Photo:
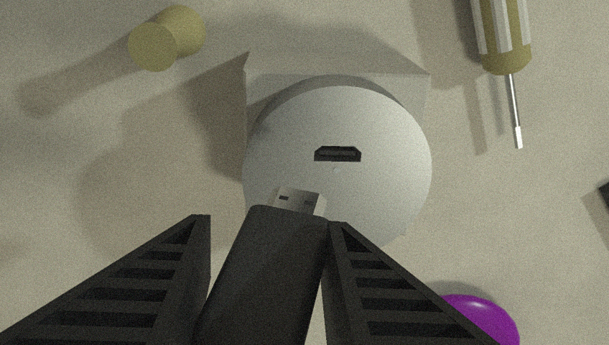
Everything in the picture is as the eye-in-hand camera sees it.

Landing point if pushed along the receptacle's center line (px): (296, 153)
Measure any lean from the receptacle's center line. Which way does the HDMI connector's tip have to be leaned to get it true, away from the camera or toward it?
Away
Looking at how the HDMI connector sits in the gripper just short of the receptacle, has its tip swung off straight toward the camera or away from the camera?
Its tip has swung 12° toward the camera.
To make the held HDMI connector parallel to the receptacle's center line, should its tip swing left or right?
Left
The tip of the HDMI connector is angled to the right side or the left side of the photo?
It is angled to the right side.
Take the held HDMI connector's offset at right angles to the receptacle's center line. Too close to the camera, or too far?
Too close.
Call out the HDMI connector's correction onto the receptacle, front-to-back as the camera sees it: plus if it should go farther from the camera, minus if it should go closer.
+3 mm
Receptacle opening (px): (337, 153)
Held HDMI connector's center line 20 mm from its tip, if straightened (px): (302, 239)
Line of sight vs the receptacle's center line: 23 degrees
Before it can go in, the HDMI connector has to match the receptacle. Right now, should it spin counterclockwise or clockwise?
counterclockwise
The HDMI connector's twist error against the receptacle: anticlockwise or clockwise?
The twist error is clockwise.
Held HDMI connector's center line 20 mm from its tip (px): (278, 255)
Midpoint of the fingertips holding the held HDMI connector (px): (267, 250)
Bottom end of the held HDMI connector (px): (299, 195)
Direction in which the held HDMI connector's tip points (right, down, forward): [0.22, -0.61, 0.76]
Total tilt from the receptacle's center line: 21 degrees
